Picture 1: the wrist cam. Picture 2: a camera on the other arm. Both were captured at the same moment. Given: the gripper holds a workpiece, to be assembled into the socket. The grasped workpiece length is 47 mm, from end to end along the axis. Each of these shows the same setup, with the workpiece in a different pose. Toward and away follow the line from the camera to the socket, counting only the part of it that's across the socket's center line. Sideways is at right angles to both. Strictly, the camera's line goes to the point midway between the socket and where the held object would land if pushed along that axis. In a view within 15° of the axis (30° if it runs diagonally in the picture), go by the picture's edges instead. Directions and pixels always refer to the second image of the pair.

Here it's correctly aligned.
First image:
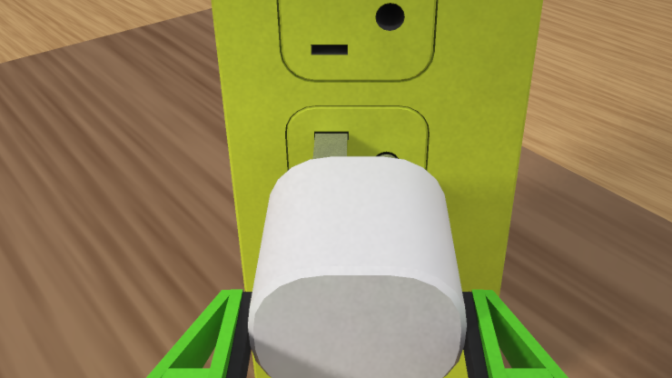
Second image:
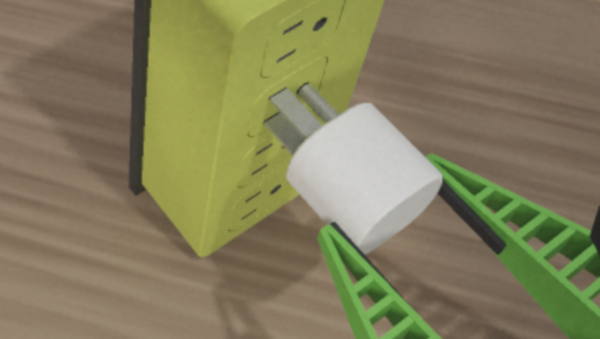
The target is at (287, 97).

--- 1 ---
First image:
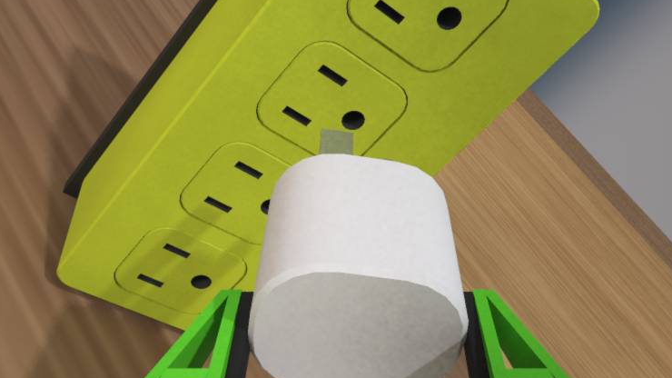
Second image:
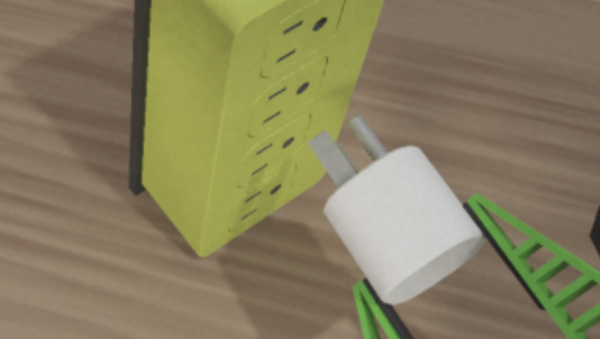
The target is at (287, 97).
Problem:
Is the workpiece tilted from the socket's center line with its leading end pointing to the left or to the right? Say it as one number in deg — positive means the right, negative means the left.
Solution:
8
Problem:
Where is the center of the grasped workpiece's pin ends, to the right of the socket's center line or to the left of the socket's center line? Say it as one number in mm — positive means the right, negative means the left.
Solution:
3.7
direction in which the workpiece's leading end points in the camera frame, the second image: [-0.45, -0.71, 0.54]

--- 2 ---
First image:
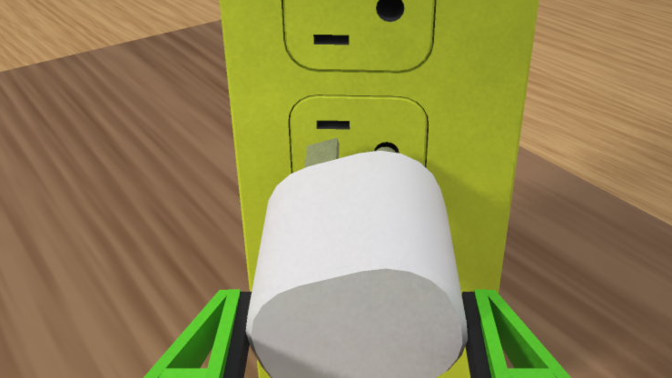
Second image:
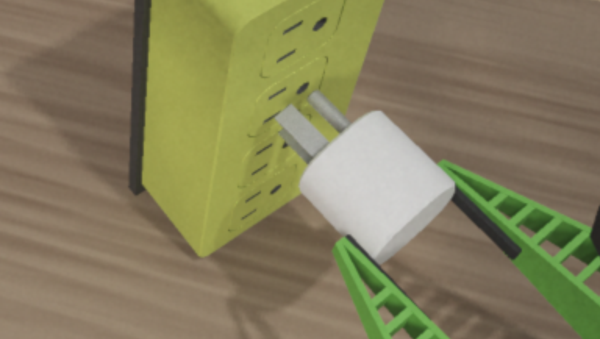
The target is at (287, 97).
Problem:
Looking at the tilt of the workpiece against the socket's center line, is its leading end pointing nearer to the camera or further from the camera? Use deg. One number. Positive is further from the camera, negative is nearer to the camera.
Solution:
-2
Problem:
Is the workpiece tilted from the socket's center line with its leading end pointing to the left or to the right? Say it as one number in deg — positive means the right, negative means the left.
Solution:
-1
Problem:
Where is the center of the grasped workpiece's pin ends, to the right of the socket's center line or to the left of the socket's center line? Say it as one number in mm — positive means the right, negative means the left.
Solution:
0.0
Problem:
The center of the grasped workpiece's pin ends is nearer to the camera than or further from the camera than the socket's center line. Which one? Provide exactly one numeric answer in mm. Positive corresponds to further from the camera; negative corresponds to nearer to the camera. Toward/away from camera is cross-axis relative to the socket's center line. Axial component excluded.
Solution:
0.0
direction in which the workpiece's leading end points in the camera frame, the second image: [-0.62, -0.64, 0.46]

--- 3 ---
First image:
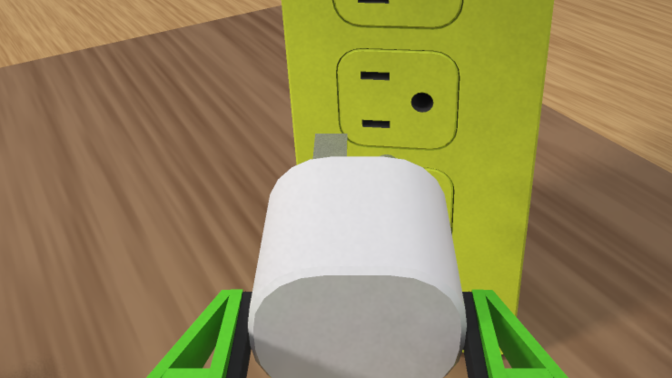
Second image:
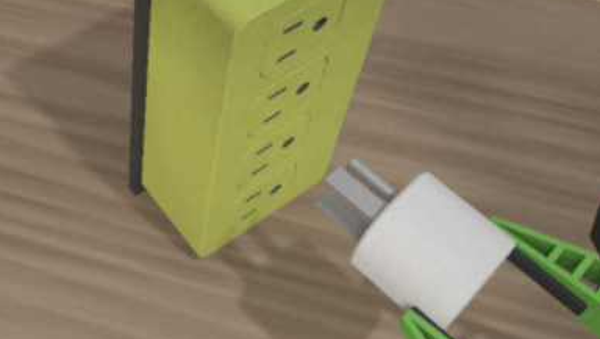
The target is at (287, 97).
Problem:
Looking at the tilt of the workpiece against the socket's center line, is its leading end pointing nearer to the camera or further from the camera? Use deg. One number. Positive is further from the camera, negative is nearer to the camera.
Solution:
-5
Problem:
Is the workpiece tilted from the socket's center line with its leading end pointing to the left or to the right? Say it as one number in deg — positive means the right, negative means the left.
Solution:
-8
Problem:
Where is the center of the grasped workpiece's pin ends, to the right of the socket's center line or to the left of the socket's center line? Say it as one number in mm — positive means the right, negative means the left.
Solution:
-4.5
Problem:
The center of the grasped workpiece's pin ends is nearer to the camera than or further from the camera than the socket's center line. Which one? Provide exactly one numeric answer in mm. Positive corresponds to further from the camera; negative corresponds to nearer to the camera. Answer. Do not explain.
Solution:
-2.2
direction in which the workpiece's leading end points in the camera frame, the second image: [-0.70, -0.58, 0.41]

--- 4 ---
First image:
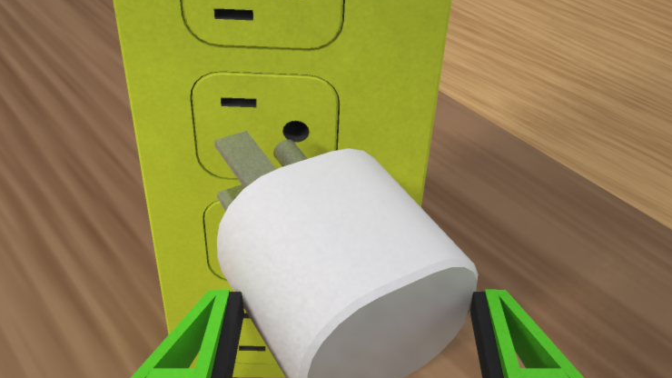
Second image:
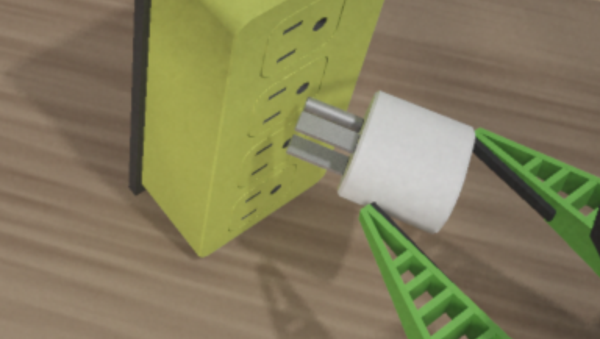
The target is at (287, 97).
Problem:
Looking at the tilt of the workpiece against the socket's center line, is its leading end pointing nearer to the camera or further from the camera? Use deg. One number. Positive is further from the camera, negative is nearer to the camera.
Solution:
-19
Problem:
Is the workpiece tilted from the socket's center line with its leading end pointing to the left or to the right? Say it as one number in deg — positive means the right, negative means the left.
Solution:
-25
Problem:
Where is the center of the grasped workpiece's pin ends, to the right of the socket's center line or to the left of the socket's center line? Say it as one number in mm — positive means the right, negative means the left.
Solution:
-1.9
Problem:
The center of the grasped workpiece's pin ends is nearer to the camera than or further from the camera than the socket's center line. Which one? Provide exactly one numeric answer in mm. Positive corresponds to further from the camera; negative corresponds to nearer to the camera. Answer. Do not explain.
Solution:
0.4
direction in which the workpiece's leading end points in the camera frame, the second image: [-0.92, -0.36, 0.18]

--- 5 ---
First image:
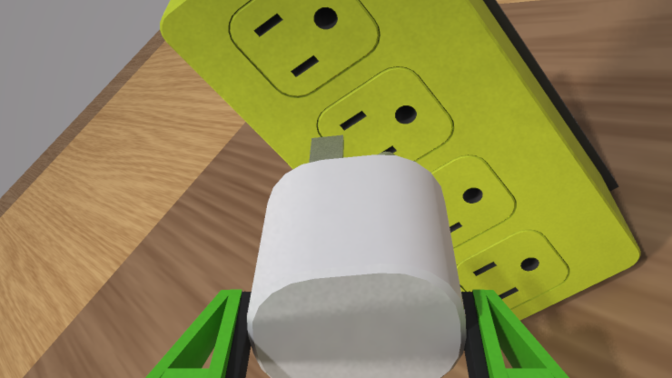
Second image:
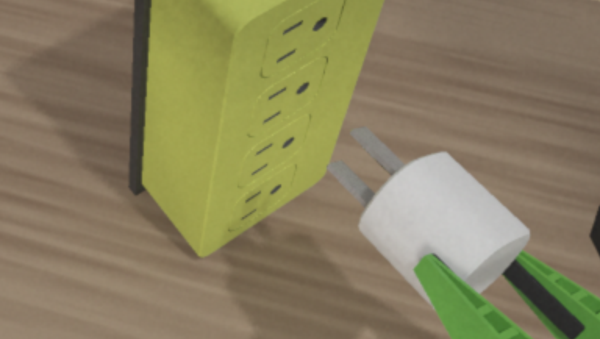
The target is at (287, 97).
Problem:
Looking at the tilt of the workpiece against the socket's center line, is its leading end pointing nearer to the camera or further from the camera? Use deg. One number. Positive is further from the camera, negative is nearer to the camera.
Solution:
2
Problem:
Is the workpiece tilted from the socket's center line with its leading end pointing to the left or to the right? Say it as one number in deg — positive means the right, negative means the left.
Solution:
-2
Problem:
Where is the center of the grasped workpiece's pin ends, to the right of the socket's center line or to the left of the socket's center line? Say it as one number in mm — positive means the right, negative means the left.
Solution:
5.0
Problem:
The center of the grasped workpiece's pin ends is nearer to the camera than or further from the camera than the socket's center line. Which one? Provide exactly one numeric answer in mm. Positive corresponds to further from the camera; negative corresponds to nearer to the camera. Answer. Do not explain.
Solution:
-10.6
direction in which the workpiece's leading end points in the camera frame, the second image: [-0.59, -0.61, 0.53]
